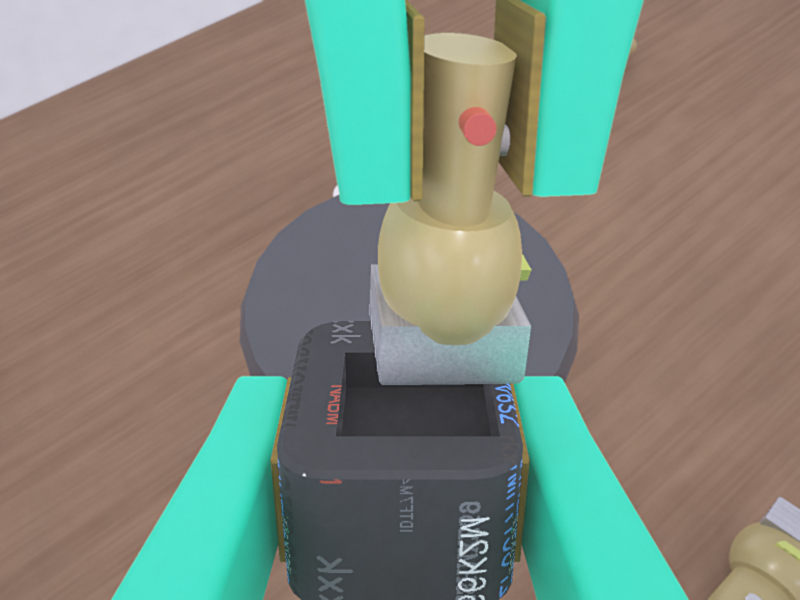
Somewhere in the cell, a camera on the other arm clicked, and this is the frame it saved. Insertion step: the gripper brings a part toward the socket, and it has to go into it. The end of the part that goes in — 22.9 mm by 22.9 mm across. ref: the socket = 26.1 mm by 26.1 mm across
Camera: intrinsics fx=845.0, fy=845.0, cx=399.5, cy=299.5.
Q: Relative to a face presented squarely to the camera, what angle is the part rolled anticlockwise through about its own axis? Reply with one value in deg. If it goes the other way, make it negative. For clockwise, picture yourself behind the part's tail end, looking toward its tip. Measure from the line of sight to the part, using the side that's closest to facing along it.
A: 10

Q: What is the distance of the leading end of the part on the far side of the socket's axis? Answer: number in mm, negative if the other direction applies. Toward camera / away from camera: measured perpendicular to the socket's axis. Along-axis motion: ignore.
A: 0.5

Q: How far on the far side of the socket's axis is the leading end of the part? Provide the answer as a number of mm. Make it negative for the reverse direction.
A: 0.5

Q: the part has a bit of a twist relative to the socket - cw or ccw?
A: ccw

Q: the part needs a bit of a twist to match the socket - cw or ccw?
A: cw

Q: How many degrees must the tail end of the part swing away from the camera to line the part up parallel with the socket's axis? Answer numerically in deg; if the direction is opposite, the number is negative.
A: -1

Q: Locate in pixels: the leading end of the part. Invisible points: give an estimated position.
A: [441, 350]

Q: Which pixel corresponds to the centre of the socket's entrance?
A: [416, 391]

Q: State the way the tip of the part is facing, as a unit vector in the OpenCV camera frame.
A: [-0.05, 0.90, 0.44]

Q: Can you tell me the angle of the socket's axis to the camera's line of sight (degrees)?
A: 57 deg

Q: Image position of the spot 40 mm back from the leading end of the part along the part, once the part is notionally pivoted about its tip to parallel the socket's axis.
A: [447, 114]

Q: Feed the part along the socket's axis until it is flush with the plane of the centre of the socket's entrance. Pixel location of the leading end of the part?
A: [440, 390]
